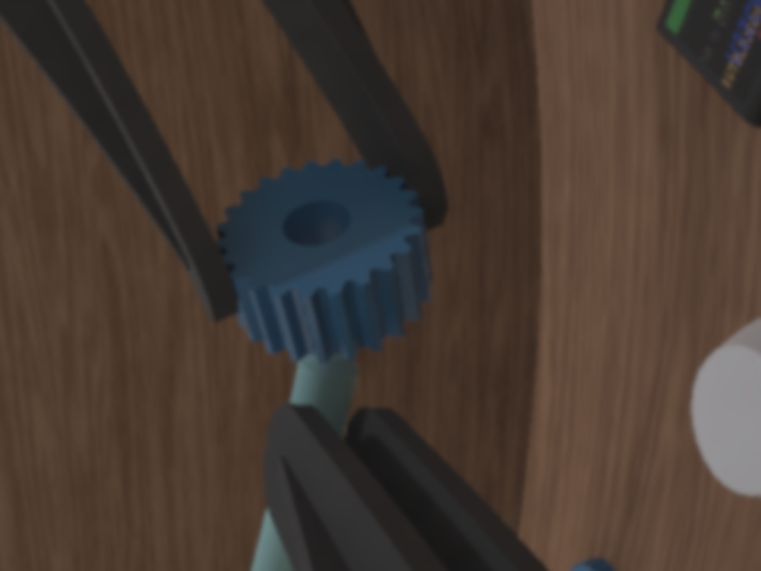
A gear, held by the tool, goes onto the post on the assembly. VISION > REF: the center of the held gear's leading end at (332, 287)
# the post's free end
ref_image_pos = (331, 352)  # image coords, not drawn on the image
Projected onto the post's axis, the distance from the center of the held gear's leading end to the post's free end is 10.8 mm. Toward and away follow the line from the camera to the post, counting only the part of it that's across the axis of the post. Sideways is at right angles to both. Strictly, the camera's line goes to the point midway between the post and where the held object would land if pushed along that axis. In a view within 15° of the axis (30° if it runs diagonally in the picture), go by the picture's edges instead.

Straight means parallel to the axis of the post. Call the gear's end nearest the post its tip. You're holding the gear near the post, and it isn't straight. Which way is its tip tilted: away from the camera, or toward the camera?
away
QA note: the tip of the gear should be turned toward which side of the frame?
Left
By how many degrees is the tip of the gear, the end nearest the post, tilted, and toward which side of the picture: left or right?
18° to the right
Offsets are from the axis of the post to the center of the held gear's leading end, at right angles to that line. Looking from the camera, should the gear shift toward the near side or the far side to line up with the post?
Far side
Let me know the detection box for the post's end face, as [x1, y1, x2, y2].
[313, 344, 349, 360]
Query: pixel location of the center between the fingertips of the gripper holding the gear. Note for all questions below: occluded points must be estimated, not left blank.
(332, 266)
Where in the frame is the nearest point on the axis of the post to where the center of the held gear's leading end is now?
(345, 282)
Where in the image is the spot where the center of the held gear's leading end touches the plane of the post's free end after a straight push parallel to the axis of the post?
(319, 358)
